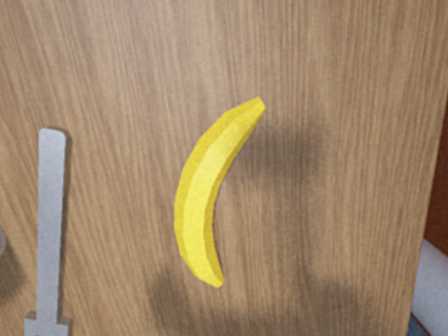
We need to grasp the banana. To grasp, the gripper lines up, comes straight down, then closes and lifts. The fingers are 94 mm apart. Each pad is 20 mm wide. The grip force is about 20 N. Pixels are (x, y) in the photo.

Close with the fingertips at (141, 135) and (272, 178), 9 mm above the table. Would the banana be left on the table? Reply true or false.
false
